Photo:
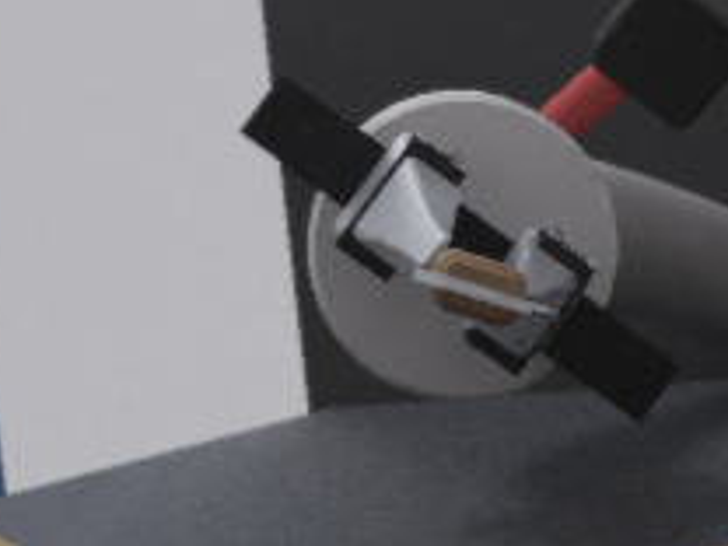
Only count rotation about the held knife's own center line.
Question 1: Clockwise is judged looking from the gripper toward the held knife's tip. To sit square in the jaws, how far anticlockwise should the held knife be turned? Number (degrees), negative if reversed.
19

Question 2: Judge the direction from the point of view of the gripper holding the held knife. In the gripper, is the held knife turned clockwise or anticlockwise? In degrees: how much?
19 degrees clockwise

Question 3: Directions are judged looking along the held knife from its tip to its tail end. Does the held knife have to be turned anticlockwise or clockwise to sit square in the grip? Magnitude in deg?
19 degrees clockwise

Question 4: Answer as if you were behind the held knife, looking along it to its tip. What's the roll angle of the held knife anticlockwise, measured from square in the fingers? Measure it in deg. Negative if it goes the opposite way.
-19
